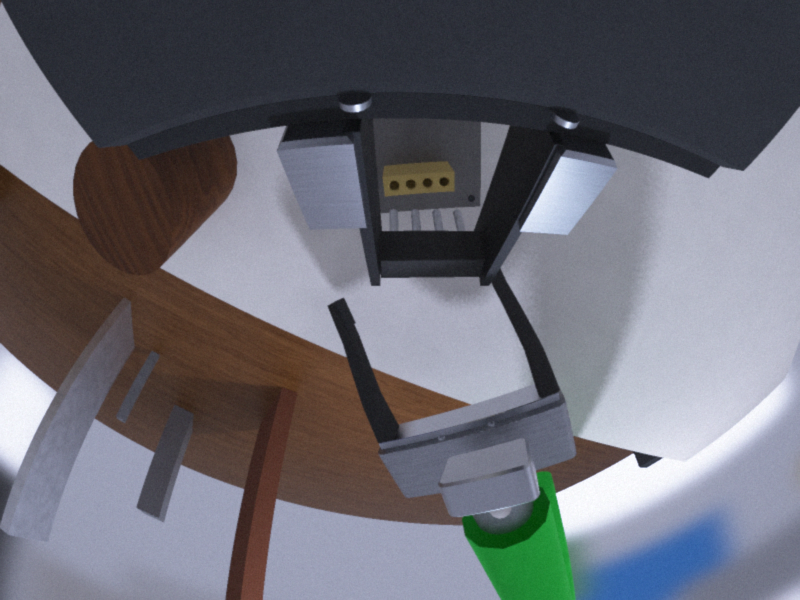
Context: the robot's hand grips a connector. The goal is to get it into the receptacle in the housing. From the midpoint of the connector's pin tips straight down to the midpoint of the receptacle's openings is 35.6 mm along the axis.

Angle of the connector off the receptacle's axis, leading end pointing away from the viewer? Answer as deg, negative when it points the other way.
-17.0
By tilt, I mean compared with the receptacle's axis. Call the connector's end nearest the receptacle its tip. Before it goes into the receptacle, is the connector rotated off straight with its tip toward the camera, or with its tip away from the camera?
It's rotated with its tip toward the camera.
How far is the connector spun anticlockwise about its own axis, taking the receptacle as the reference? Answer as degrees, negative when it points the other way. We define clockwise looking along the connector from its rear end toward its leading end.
-5.4
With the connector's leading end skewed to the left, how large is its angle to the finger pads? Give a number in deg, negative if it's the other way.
+1.5
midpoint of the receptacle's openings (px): (419,183)
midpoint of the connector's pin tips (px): (425,212)
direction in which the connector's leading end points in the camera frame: [-0.03, -0.83, 0.56]
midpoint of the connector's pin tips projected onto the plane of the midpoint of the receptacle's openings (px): (419,184)
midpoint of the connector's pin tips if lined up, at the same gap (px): (425,211)
